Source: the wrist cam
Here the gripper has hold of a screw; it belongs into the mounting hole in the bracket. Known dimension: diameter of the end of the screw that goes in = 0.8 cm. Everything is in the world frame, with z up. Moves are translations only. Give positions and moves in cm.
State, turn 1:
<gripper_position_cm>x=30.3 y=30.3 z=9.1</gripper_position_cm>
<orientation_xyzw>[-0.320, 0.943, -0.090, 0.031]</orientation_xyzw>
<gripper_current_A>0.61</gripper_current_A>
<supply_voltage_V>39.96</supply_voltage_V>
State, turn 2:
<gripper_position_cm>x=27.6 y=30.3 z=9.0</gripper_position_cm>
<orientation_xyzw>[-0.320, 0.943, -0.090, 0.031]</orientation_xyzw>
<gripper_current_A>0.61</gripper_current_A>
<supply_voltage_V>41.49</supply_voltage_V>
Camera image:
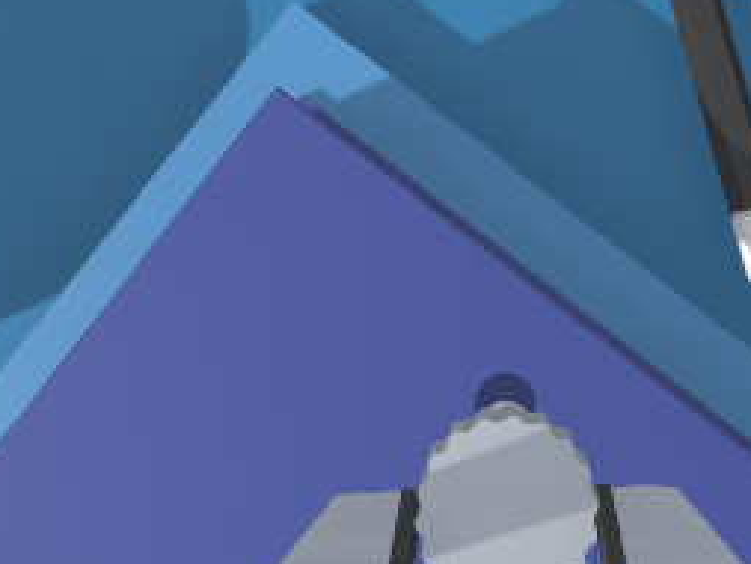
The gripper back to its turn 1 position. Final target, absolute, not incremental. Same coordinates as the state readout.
x=30.3 y=30.3 z=9.1
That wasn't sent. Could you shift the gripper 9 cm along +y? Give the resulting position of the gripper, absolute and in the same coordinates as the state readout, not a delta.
x=27.6 y=39.3 z=9.0
